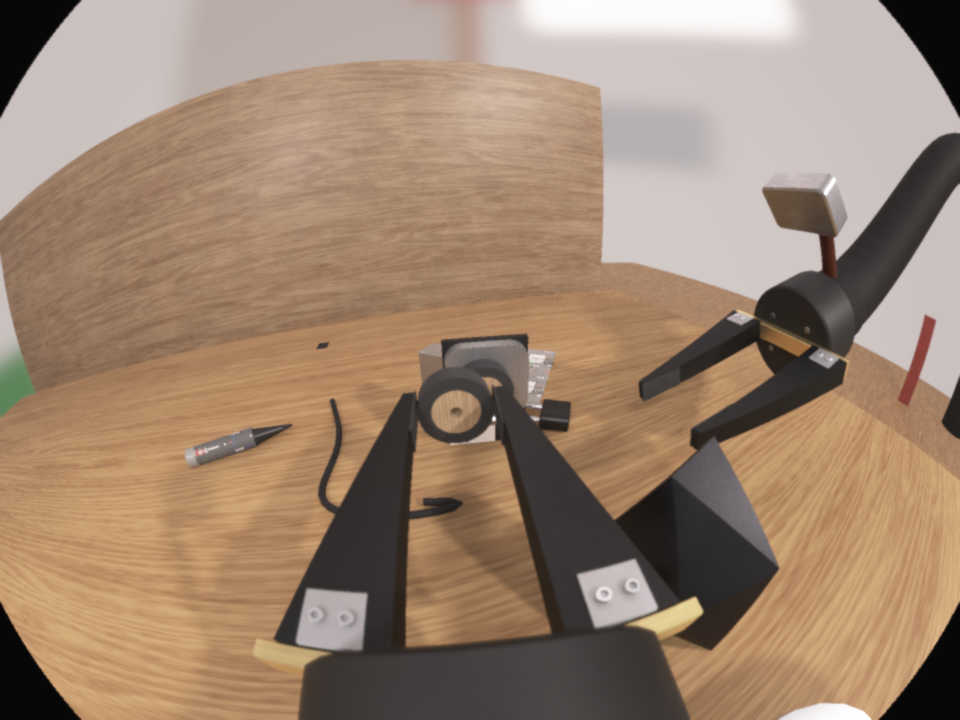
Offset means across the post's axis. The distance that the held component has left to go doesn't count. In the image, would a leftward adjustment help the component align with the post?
No
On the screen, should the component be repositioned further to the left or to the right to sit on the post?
It should be repositioned further to the right.
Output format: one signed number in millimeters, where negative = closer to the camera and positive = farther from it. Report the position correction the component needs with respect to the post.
20
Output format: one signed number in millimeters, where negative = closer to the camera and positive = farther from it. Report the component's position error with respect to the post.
-20
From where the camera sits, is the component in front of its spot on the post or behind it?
in front
